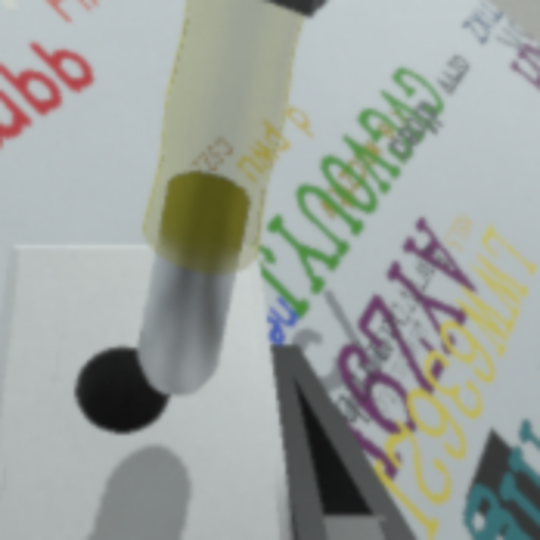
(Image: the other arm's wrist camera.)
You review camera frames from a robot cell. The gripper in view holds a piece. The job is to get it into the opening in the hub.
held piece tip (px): (174, 374)
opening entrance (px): (122, 388)
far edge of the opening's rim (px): (124, 349)
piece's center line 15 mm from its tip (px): (214, 162)
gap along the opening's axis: 4 mm
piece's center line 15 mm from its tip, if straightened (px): (178, 201)

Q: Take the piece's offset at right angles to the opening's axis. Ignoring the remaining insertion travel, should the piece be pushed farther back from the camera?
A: Yes.

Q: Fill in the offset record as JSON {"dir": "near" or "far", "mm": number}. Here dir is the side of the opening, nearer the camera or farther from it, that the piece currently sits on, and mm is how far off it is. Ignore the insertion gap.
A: {"dir": "near", "mm": 2}

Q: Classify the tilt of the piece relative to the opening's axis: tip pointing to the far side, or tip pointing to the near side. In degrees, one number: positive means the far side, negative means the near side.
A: -15.0

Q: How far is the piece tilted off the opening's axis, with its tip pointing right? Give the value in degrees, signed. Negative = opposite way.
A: -8.8

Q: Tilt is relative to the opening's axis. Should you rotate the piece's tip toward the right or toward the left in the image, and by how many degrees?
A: Toward the right, 8.8°

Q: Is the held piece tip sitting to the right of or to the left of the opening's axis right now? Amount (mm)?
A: right, 3 mm

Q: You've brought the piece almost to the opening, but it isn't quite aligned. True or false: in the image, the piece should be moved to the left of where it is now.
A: True
